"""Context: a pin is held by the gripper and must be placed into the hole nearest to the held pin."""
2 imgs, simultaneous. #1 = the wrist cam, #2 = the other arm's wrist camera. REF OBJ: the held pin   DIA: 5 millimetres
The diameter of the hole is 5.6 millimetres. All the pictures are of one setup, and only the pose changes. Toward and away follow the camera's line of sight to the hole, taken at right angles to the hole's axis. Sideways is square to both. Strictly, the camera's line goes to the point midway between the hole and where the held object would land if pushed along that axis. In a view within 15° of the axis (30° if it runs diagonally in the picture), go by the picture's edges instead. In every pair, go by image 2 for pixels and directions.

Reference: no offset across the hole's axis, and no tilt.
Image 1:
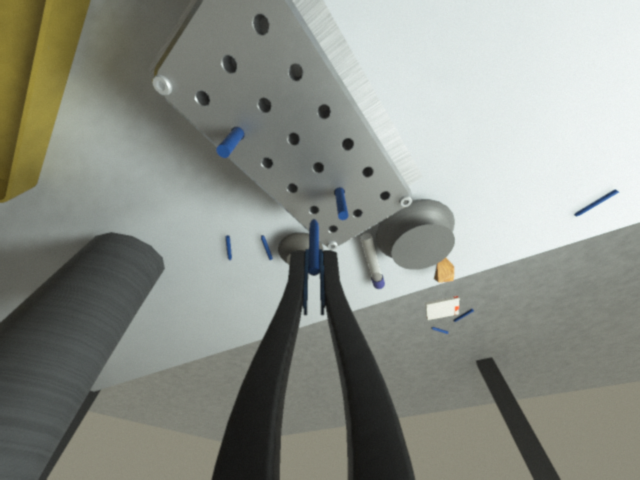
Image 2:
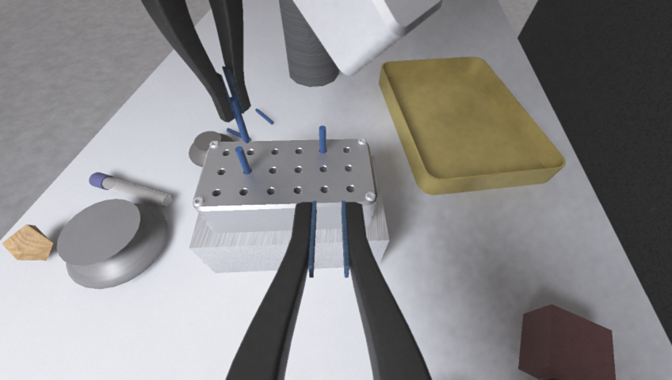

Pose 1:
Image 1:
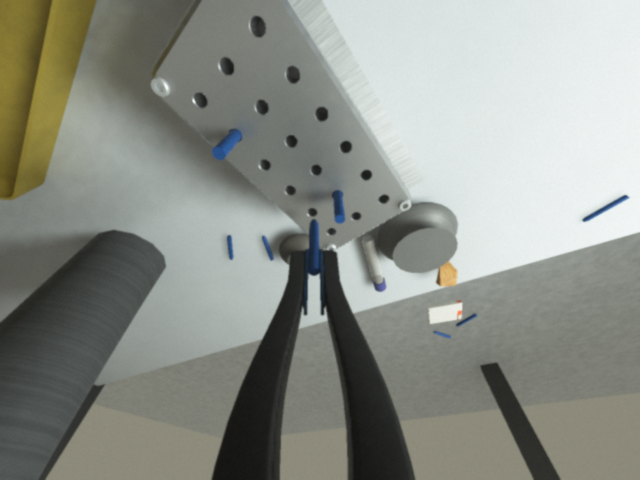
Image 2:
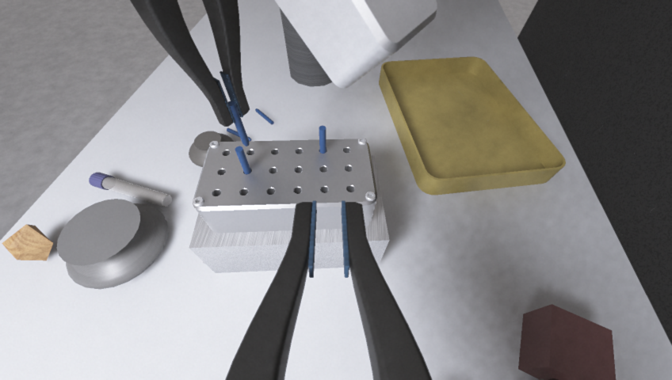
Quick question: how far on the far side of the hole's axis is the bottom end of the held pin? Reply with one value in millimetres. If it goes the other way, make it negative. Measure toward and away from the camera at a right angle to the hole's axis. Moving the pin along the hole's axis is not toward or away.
-1
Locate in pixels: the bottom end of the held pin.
(246, 144)

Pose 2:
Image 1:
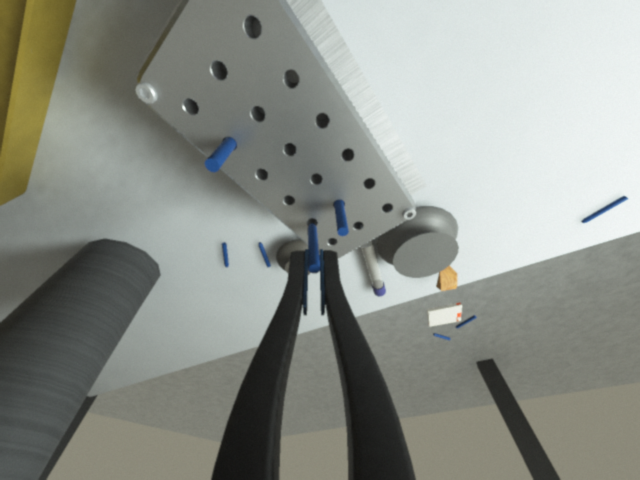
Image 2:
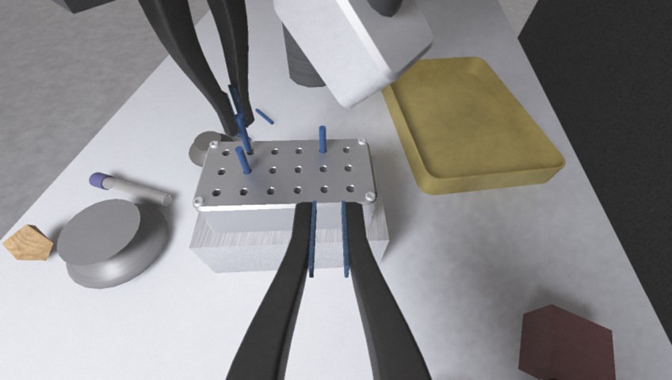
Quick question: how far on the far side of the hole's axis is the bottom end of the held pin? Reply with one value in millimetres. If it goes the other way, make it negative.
2
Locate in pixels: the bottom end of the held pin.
(248, 150)

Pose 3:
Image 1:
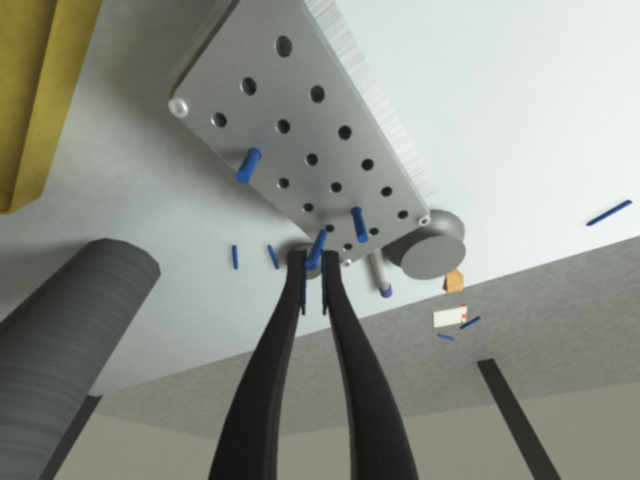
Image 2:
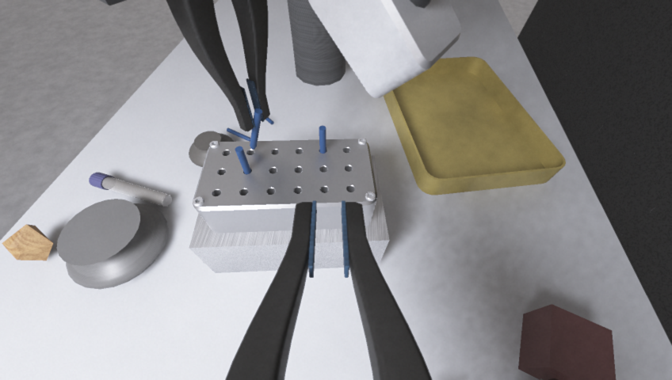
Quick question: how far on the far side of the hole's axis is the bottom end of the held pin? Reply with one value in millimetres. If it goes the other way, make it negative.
2
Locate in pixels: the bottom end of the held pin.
(252, 148)

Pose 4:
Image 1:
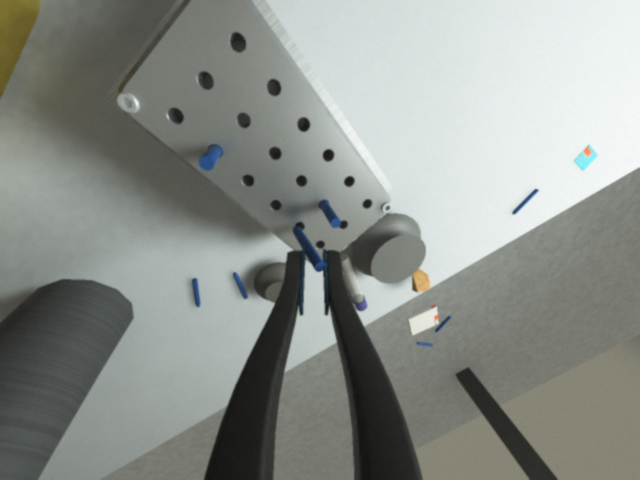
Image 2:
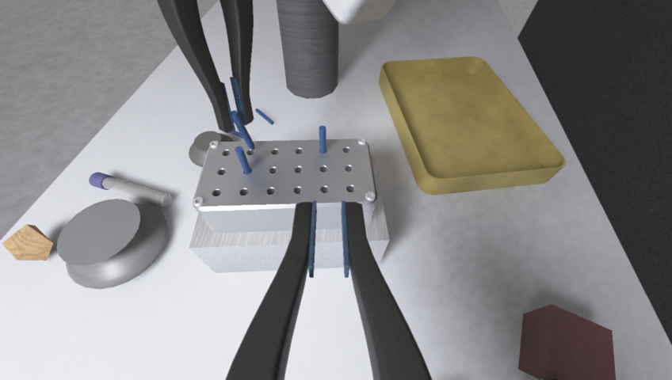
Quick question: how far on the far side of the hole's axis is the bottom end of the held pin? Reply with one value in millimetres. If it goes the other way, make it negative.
1
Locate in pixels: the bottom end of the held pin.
(252, 148)

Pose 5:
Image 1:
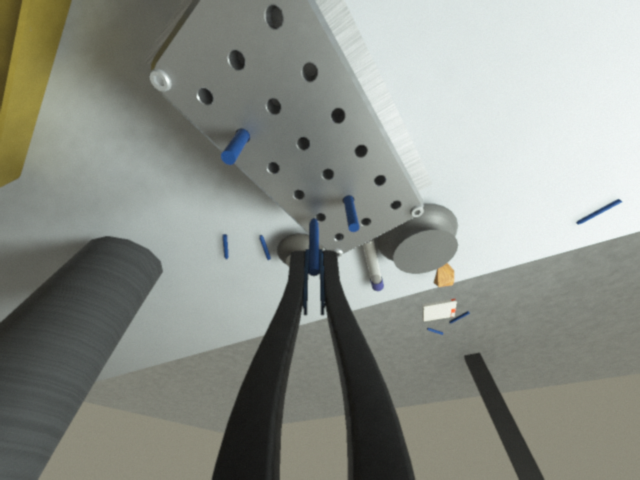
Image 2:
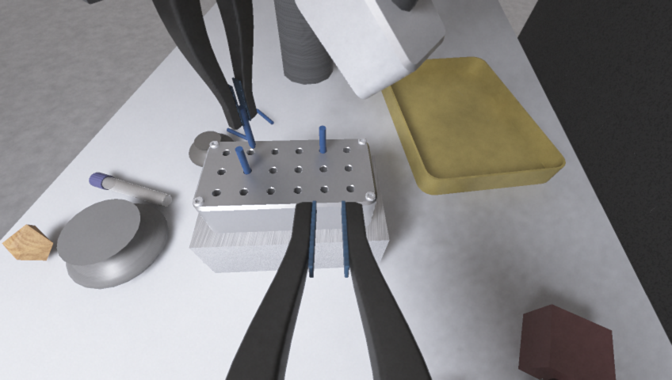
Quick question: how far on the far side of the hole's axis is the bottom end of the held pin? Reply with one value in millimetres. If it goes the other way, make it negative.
2
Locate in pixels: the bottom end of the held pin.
(253, 147)
